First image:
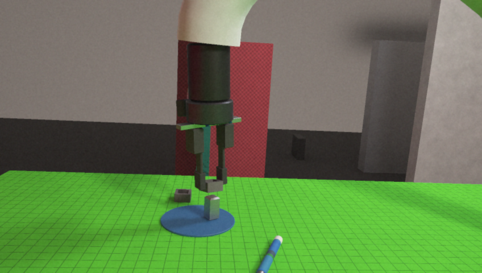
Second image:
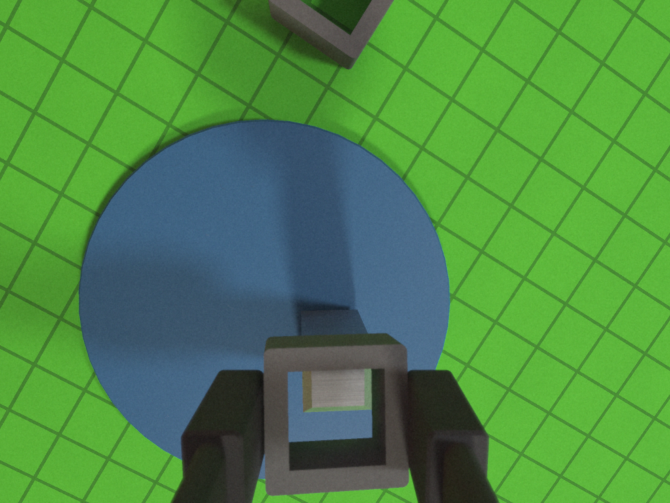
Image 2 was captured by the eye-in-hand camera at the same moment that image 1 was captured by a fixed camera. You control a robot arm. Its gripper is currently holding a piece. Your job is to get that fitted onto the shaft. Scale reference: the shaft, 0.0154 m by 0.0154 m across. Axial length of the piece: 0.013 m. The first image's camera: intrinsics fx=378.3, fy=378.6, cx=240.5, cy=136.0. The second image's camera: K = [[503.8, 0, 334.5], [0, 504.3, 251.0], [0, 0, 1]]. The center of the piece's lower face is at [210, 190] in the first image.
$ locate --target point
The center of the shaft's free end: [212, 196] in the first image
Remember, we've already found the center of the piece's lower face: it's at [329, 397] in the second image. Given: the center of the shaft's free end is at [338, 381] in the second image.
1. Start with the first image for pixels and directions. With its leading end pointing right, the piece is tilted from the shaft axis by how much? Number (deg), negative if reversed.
3
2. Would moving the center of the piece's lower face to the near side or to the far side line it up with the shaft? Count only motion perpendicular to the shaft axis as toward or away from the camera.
far side
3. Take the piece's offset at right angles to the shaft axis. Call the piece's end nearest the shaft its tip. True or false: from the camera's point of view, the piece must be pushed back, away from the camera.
True
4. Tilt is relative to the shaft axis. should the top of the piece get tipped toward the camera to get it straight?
yes
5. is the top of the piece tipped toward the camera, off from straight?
no
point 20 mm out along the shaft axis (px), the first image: [212, 182]
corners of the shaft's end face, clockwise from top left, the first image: [206, 195], [213, 194], [218, 196], [210, 198]
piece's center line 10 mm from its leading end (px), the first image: [210, 183]
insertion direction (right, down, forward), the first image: [-0.05, 0.98, 0.19]
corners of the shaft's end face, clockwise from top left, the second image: [311, 357], [364, 355], [364, 405], [312, 407]
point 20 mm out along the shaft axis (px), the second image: [346, 426]
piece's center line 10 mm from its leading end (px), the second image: [335, 412]
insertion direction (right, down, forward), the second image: [-0.07, -0.15, 0.99]
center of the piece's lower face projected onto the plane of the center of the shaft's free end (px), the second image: [327, 380]
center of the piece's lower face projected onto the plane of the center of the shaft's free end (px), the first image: [210, 196]
